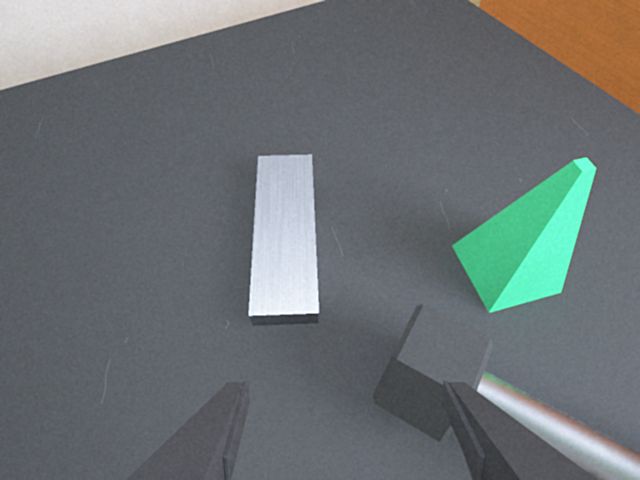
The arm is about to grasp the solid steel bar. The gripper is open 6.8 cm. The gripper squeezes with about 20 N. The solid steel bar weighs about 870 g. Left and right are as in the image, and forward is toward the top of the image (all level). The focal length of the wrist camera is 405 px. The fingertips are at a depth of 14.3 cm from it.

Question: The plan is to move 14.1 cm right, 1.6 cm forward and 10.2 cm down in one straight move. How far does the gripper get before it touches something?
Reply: About 10.4 cm

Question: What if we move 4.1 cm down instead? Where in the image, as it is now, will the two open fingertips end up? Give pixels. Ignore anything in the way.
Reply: (262, 414) and (417, 414)

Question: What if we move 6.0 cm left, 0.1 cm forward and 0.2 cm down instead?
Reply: (84, 388) and (274, 388)

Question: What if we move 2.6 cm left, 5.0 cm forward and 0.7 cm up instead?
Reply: (193, 259) and (360, 259)

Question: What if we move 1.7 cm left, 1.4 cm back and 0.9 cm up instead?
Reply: (186, 429) and (401, 429)
